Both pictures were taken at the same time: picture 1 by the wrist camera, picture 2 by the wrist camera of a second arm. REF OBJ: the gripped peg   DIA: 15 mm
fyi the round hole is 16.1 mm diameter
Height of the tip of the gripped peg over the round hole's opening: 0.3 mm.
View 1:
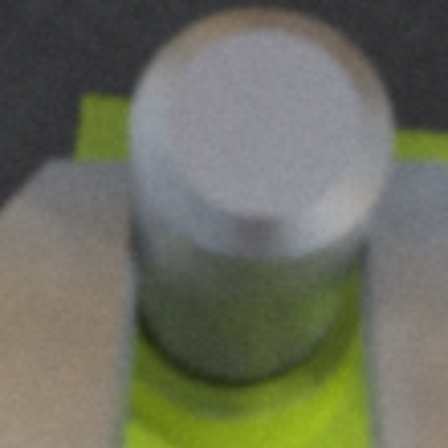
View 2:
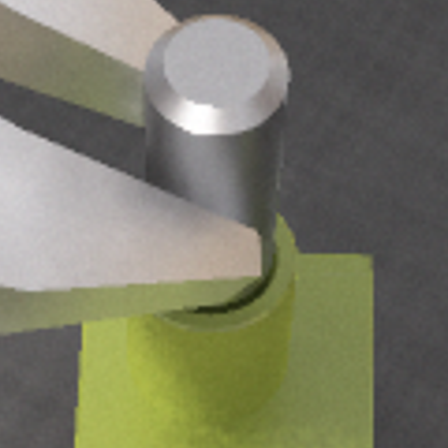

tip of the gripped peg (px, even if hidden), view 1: [239, 284]
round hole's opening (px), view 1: [233, 283]
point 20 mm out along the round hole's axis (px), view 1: [231, 214]
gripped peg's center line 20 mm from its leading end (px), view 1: [250, 215]
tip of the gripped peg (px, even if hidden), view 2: [209, 258]
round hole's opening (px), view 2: [210, 256]
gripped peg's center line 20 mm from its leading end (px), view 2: [212, 167]
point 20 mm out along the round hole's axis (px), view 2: [213, 160]
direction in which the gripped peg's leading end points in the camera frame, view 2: [0.01, 0.44, 0.90]
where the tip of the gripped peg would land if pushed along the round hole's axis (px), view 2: [209, 259]
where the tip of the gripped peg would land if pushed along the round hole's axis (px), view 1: [239, 285]
